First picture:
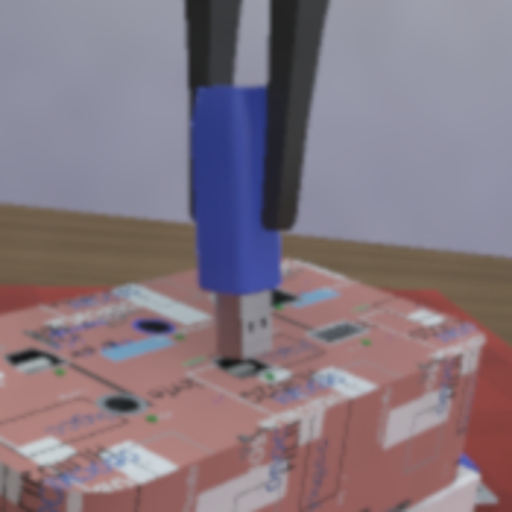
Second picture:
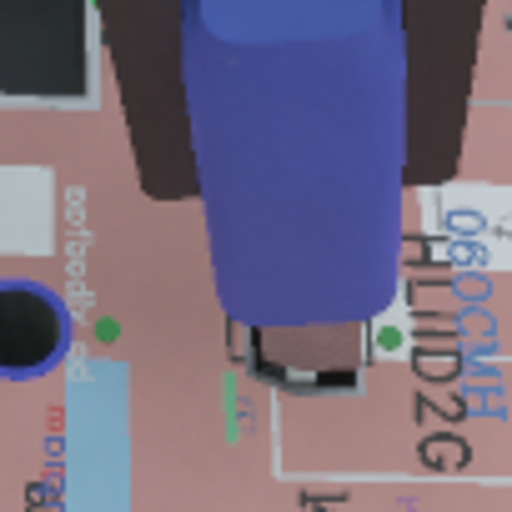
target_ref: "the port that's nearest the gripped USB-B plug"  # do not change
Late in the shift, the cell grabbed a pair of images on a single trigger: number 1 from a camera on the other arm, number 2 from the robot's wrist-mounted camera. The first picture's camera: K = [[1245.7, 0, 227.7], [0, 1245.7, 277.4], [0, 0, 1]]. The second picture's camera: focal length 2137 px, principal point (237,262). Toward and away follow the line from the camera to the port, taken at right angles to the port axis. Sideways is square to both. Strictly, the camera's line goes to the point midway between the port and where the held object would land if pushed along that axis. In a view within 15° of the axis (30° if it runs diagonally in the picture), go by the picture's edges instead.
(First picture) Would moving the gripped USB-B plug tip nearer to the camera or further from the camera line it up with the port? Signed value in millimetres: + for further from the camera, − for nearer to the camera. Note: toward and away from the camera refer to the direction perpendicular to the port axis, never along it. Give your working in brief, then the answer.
The first picture: bottom at (242,353), port at (240,365)
The second picture: bottom at (309,324), port at (302,336)
Let g be the gap along the axis, d the offset away from the first picture's camera, and s the offset to the right in the first picture
s ≈ 0.1 mm
In the first picture it looks 2.1 mm out along the axis: 0.93 g + 0.38 d = 2.1
In the second picture it looks 0.1 mm across the axis (right is positive): -0.88 d + 0.47 s = 0.1
Solving: g = 2.3 mm, d = -0.1 mm
So: +0.1
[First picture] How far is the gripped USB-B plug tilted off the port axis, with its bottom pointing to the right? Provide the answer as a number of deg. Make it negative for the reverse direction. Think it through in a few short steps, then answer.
Bottom at (242,353)
30 mm back along its center line: (236,186)
If it were straight, that would be at (263,192)
The difference has a component of 28.5 px to the left
At about 5.78 px/mm, that's 28.5 / 5.78 = 4.9 mm
Its upper end leans asin(4.9 / 30) = 9° that way, so its bottom points to the right
So: +9
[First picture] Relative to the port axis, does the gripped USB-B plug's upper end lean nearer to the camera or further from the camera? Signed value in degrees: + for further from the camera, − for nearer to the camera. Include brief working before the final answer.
If it were straight, the gripped USB-B plug would be seen about 68° from end-on
It's seen about 76° from end-on
Its upper end leans 76 - 68 = 8° further from the camera, so its bottom points nearer to the camera
So: +8
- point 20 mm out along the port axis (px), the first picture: (254,259)
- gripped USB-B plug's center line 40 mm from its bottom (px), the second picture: (292,40)
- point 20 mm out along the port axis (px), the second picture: (355,215)
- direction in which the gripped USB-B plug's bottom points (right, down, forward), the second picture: [0.06, 0.44, 0.89]
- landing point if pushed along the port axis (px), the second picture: (304,336)
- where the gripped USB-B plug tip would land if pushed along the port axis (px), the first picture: (241,365)
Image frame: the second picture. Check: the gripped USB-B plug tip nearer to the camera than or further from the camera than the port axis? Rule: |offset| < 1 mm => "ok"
ok
